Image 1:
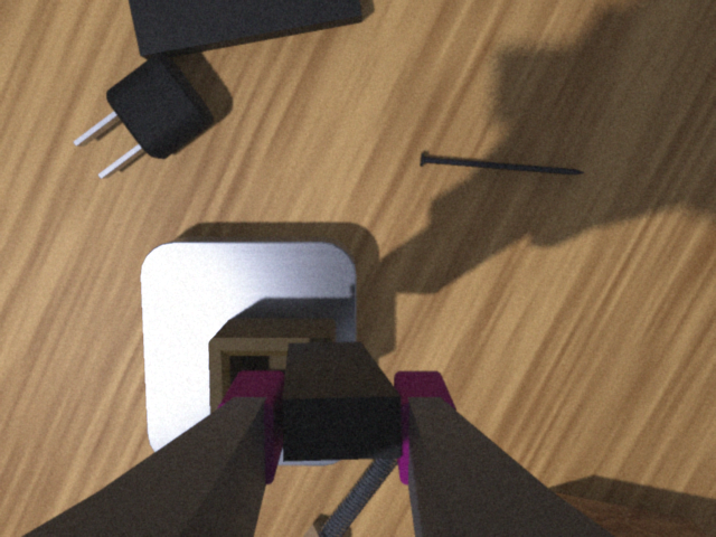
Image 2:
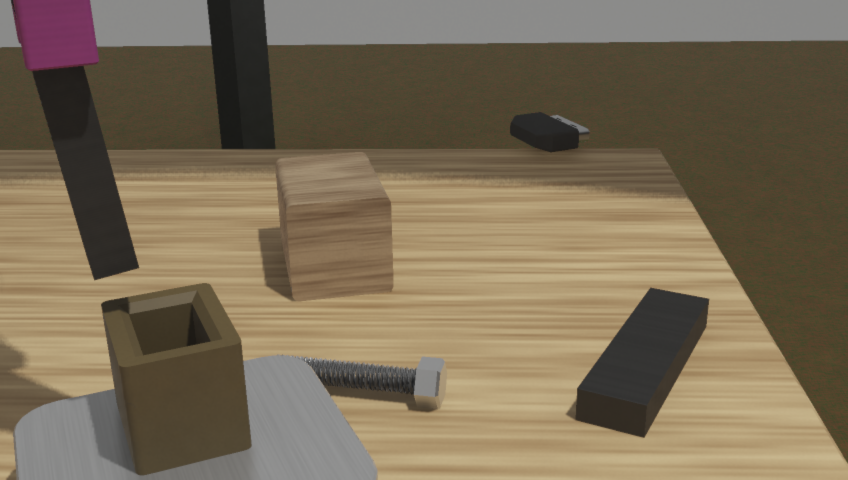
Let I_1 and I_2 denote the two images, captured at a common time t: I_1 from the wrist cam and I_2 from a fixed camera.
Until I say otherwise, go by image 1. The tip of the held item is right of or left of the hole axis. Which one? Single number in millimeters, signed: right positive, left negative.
12
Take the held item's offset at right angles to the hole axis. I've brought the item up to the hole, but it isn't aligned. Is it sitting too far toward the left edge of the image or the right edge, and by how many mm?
The right edge, 12 mm
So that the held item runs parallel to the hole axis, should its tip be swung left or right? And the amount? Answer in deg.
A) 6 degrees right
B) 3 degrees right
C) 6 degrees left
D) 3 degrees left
B
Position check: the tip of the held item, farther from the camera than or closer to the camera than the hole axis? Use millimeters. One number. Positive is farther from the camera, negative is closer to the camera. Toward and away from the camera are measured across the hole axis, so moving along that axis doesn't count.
-13
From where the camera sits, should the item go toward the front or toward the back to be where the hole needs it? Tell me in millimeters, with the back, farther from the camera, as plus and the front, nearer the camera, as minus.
+13 mm
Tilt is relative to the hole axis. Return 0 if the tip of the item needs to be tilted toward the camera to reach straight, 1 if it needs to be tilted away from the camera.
0
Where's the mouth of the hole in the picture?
(271, 383)
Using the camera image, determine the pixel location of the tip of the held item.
(325, 361)
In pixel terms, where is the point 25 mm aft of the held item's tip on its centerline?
(329, 378)
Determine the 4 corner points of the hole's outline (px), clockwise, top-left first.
(228, 357), (313, 357), (313, 408), (229, 408)
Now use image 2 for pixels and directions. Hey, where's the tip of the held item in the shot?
(112, 262)
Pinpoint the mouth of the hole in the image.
(168, 321)
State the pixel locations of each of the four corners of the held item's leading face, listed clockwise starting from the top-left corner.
(86, 257), (128, 245), (139, 268), (94, 280)
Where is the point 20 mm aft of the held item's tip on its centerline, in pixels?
(89, 182)
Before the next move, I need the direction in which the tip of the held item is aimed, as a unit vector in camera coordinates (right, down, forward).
[0.15, 0.92, 0.35]
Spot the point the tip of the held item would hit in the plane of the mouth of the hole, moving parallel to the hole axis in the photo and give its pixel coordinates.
(118, 301)
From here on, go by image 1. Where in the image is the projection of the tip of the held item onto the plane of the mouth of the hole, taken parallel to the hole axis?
(326, 351)
